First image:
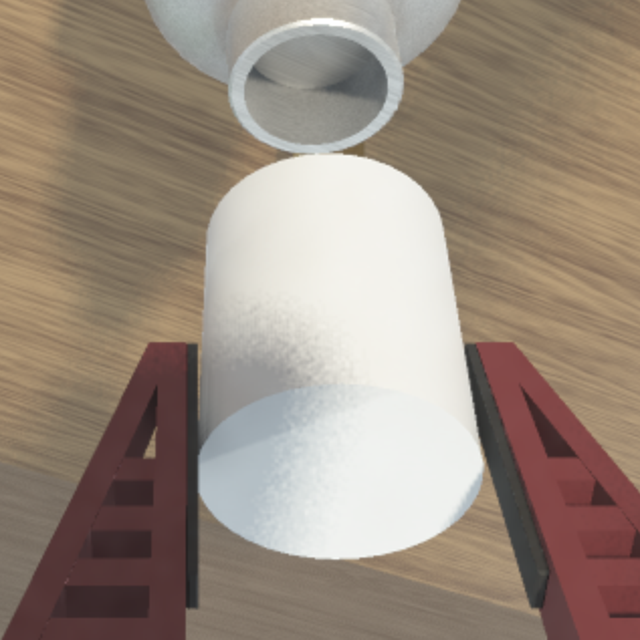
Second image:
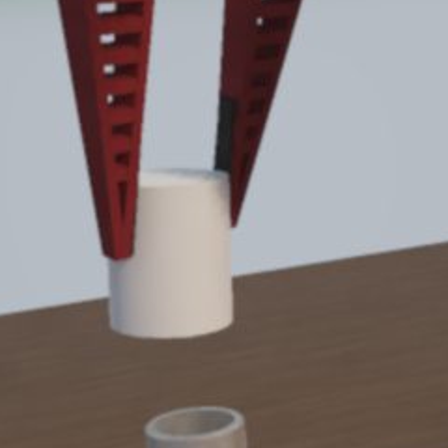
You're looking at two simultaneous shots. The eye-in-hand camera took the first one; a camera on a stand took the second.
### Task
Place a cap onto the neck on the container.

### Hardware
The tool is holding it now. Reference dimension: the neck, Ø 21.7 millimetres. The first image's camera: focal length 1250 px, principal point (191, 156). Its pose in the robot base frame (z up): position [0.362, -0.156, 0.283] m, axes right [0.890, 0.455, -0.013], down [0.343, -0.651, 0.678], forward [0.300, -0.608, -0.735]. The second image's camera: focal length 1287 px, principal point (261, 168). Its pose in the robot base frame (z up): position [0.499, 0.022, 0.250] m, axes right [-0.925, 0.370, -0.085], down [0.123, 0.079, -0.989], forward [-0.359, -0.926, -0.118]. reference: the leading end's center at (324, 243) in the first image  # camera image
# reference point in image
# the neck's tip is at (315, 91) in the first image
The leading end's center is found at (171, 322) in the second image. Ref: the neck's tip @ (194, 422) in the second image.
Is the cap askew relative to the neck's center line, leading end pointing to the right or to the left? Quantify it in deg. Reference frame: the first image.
1.1° right

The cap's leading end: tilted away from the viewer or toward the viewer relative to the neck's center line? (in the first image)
away

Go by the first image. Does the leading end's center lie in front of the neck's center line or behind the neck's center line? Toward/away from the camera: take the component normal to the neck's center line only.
behind

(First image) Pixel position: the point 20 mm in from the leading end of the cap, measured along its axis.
(332, 379)

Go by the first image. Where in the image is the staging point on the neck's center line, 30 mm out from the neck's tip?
(332, 272)

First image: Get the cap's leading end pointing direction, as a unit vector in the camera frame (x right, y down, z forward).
[0.04, -0.63, 0.77]

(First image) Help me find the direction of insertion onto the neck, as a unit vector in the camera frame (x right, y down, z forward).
[0.01, -0.68, 0.74]

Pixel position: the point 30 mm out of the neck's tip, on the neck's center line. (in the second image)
(181, 286)

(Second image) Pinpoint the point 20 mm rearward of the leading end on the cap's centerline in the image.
(168, 231)

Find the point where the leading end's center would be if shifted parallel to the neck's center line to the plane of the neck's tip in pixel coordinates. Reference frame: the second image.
(180, 419)

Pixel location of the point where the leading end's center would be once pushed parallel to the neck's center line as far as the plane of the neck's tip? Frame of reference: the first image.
(312, 117)

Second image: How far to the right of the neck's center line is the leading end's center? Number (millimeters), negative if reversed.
-2.8

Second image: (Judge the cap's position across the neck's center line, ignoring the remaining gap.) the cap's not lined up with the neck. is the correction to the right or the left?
to the right

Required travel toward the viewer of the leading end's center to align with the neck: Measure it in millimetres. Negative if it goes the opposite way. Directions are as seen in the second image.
3.1

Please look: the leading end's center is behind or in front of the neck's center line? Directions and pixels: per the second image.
behind
